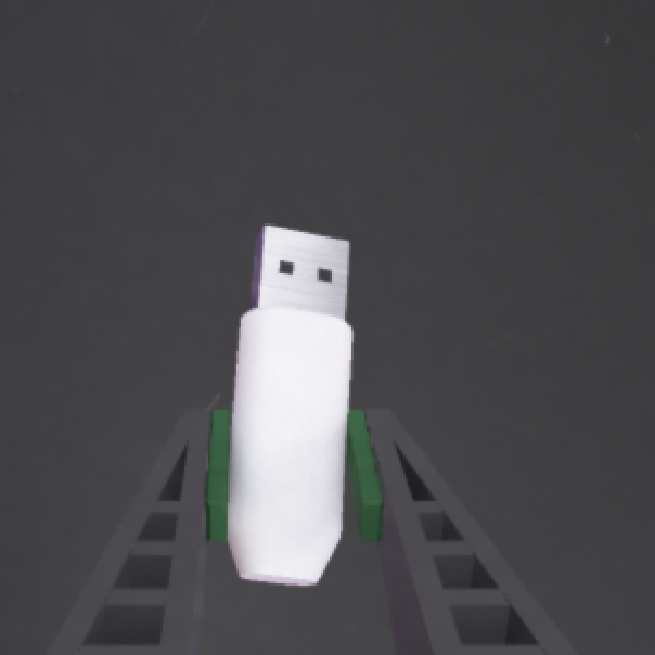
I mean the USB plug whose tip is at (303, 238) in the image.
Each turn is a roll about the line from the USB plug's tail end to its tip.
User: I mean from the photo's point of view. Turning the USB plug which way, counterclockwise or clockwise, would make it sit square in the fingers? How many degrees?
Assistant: counterclockwise, 16 deg
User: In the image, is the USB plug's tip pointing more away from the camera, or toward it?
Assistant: away
